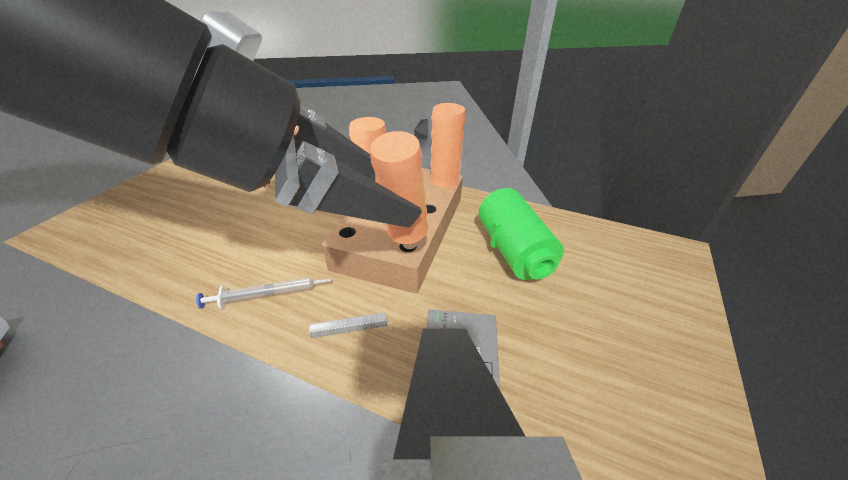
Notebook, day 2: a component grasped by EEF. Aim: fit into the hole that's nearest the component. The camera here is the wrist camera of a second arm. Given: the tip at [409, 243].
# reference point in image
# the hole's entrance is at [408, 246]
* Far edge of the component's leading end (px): [409, 237]
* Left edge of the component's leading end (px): [402, 243]
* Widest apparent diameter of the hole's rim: 16 px
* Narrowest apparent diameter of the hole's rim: 11 px
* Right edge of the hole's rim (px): [416, 246]
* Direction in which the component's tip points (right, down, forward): [0.07, 0.62, 0.78]
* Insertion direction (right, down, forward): [-0.01, 0.76, 0.65]
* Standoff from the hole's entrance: 9.9 mm
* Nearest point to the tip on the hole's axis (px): [407, 236]
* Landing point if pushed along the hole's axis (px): [410, 252]

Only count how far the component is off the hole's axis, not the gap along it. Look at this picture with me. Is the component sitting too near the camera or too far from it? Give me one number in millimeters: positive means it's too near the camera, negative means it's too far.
+7.8 mm

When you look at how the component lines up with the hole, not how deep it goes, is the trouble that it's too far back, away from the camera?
No

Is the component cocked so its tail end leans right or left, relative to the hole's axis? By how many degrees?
Left, 5°

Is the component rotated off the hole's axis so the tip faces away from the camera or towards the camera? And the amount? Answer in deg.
Away, 11°

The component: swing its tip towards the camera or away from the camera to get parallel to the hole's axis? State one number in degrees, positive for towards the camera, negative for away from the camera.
11
